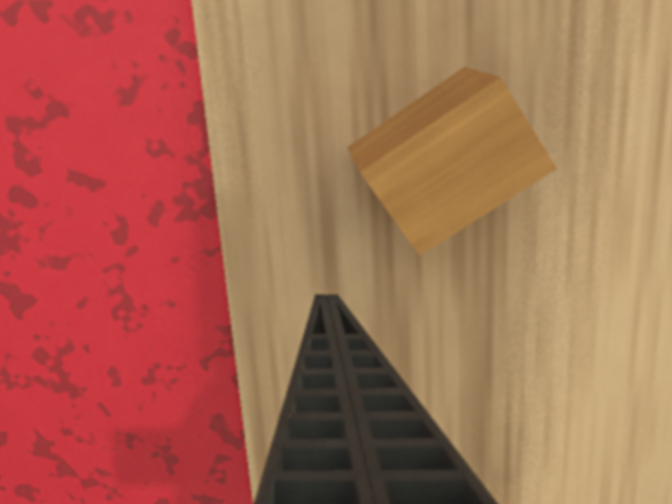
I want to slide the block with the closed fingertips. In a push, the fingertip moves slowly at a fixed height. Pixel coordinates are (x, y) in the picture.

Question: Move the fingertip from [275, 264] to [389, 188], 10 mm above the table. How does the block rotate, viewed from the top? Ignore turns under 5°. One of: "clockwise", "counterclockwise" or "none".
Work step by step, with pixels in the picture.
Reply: In the picture, it goes mostly right.
The center of mass is at [442, 157].
The push's line passes through the center of mass.
Pushing right, through the center of mass, slides it with almost no turn.
Answer: none
